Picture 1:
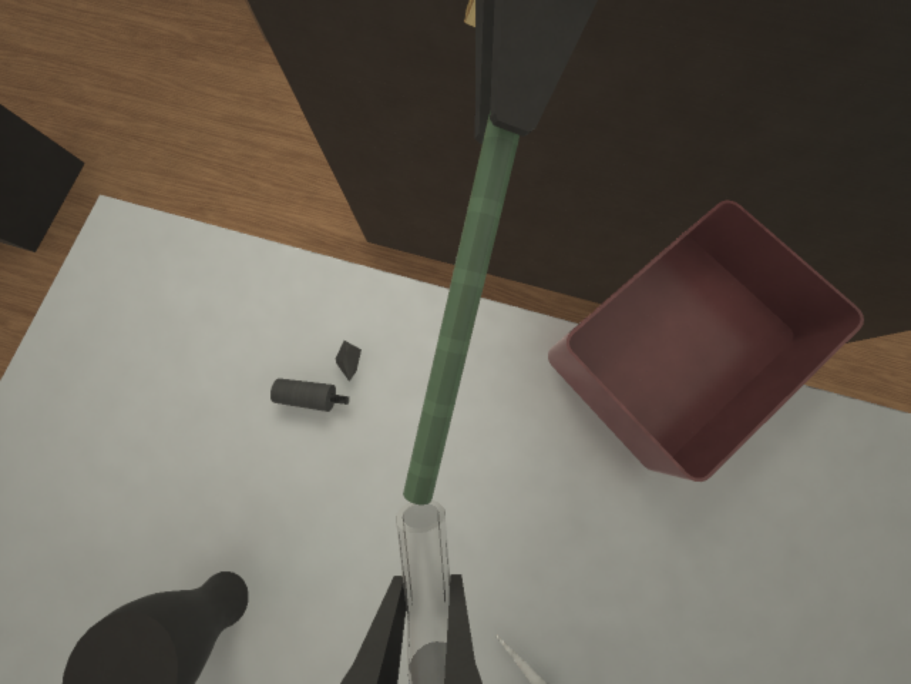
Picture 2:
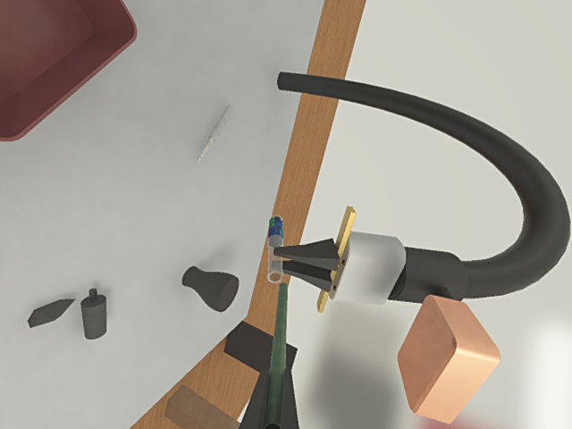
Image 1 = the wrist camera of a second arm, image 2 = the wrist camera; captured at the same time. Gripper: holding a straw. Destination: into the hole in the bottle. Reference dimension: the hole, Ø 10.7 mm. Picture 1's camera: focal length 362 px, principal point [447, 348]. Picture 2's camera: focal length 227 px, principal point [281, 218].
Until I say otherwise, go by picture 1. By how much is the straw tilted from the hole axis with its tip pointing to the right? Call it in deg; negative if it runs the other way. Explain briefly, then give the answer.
Tip at [417, 495]
50 mm back along its center line: [461, 310]
If it were straight, that would be at [399, 306]
The difference has a component of 62.3 px to the right
At about 4.19 px/mm, that's 62.3 / 4.19 = 14.9 mm
Its back end leans asin(14.9 / 50) = 17° that way, so its tip points to the left
So: -17
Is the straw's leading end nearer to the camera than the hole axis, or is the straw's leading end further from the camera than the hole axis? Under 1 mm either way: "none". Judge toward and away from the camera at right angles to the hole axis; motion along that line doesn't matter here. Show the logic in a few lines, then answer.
Picture 1: tip at [417, 495], hole at [420, 514]
Picture 2: tip at [283, 286], hole at [275, 277]
Let g be the gap along the axis, d the offset away from picture 1's camera, and s the offset to the right in picture 1
s ≈ -0.3 mm
In picture 1 it looks 4.7 mm out along the axis: 0.79 g + 0.61 d = 4.7
In picture 2 it looks 7.6 mm across the axis (right is positive): -1.0 d - 0.05 s = 7.6
Solving: g = 11.8 mm, d = -7.6 mm
So: nearer
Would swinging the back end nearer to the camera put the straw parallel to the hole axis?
yes
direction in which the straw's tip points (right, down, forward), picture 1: [-0.22, 0.96, 0.14]
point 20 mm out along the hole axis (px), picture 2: [274, 293]
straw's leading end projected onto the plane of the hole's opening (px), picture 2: [283, 277]
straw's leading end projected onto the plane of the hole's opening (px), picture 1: [421, 533]
